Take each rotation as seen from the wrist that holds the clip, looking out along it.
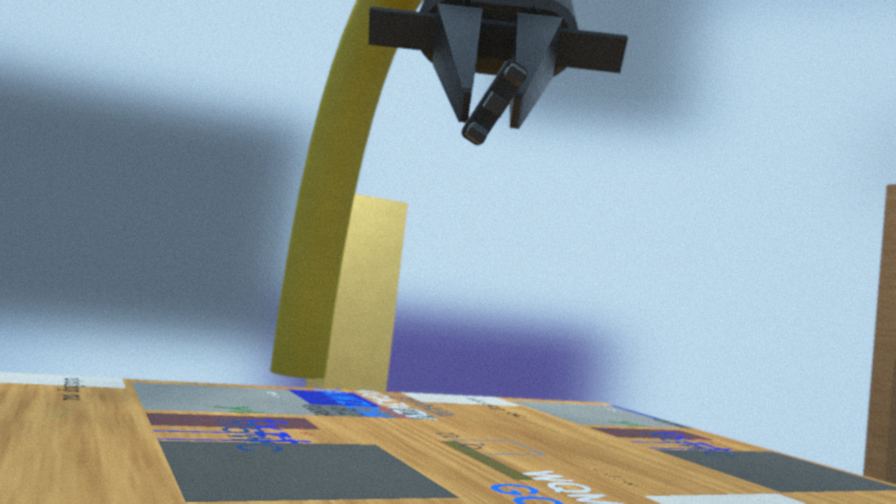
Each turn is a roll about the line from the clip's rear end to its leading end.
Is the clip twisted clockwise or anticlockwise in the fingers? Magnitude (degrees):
Anticlockwise, 27 deg
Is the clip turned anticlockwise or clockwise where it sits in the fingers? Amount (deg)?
Anticlockwise, 27 deg
